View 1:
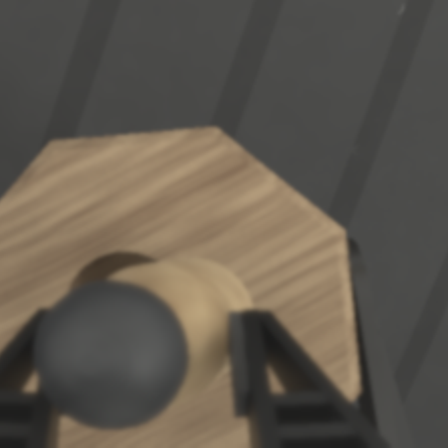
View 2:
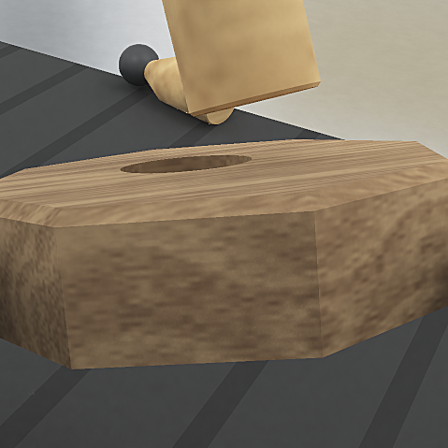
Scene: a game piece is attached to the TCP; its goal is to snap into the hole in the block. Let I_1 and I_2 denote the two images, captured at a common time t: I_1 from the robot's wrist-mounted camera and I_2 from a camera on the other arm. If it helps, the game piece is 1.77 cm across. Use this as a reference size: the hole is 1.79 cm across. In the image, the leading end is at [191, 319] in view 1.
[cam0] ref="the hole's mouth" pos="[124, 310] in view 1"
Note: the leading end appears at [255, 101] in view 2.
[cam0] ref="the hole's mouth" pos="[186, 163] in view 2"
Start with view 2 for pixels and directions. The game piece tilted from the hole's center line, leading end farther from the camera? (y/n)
no
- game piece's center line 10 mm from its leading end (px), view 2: [237, 25]
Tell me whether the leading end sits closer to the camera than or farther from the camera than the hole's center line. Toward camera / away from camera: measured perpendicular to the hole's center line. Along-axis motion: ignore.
closer
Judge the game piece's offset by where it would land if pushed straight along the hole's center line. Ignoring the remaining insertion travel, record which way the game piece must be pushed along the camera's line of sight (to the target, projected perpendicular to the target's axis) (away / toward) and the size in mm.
Away, 2.0 mm
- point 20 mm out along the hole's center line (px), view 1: [111, 328]
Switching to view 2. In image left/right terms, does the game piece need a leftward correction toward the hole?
Yes
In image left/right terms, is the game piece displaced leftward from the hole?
No
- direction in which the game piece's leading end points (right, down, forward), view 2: [0.23, 0.96, 0.12]
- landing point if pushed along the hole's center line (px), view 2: [259, 159]
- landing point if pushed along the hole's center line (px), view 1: [193, 313]
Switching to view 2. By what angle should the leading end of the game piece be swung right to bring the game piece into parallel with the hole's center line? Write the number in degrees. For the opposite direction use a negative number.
-9
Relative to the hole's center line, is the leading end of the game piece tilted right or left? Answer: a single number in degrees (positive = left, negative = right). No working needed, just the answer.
-9
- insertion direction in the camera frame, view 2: [0.08, 0.98, 0.18]
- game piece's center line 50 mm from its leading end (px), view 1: [91, 363]
